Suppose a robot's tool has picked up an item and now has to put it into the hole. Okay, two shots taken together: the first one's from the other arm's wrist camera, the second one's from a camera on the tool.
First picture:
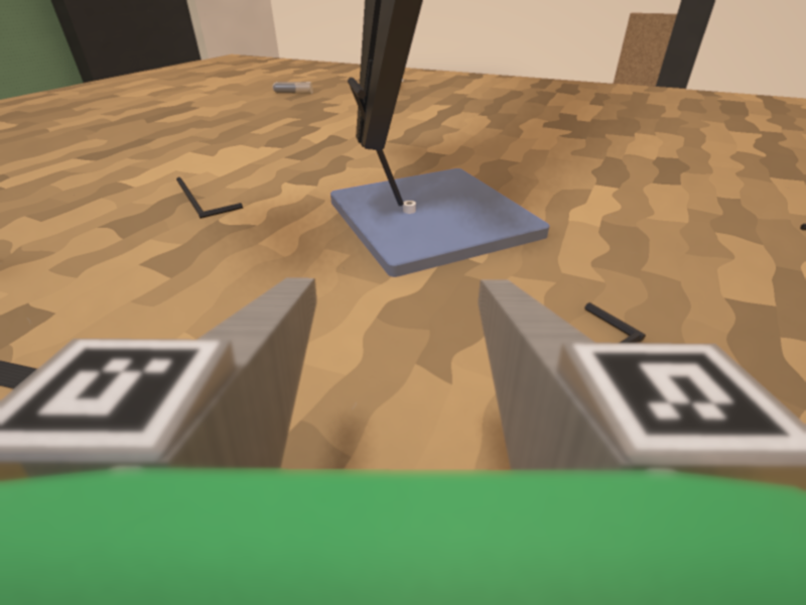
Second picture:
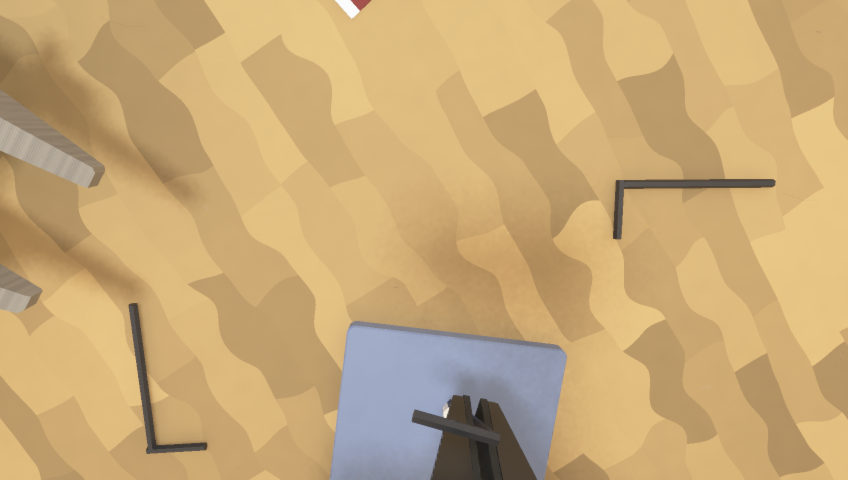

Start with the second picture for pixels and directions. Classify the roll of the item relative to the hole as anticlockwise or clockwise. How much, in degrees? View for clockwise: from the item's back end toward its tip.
Unclear from this view: probably between 31 degrees clockwise and 2 degrees clockwise. I'd look again from closer, or from another side.

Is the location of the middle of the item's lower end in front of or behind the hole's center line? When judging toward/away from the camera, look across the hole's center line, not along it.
in front

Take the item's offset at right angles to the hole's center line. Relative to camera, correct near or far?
Far

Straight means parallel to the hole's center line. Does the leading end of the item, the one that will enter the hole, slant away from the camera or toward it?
away

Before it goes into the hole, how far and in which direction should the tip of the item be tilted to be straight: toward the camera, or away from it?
18° toward the camera

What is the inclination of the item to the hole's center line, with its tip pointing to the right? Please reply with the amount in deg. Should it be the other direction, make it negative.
-8

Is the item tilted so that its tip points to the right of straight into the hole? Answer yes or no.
no
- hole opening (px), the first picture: [409, 203]
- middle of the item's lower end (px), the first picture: [401, 204]
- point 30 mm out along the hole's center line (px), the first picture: [409, 143]
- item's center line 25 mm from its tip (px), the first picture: [383, 160]
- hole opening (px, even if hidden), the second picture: [451, 414]
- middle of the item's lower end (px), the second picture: [451, 403]
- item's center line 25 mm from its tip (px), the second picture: [463, 414]
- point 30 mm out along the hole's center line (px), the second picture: [460, 461]
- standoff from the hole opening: 0.6 mm
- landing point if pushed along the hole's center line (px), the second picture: [451, 402]
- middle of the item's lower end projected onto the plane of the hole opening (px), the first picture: [401, 205]

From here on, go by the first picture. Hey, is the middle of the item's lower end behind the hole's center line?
no

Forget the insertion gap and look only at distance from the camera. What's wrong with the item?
Too close to the camera.
